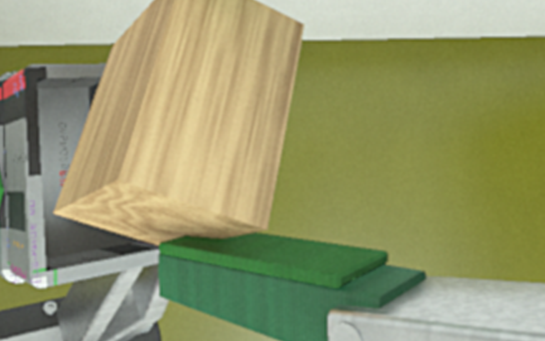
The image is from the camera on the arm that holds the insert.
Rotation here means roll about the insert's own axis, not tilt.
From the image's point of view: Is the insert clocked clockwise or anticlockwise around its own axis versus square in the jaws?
clockwise
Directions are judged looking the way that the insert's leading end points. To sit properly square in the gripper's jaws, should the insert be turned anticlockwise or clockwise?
anticlockwise
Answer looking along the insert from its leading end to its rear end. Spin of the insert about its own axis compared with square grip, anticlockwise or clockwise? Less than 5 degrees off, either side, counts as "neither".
anticlockwise
